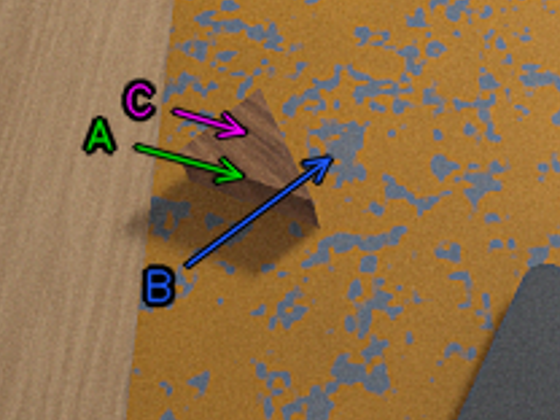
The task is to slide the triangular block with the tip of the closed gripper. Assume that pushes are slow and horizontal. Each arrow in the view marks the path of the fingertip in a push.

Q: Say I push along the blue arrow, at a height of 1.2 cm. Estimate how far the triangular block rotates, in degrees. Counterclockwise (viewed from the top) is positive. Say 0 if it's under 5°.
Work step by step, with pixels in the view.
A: The push goes from (187, 265) to (328, 159).
In the view, it goes mostly right.
The center of mass is at (254, 160). Projected to the push's height, it's at (252, 156).
The push's line passes below the center of mass.
Pushing right, below the center of mass, turns it counterclockwise.
Answer: 48
